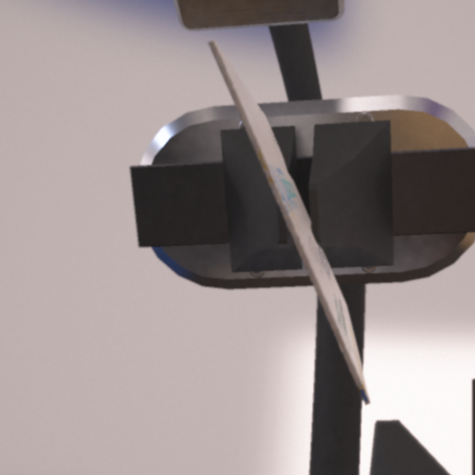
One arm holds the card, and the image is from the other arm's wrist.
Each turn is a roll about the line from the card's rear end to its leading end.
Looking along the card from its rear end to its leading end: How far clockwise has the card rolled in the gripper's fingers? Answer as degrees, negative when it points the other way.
21
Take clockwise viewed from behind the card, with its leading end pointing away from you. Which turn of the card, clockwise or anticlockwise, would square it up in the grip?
Anticlockwise
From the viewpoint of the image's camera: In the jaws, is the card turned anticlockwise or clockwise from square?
Anticlockwise
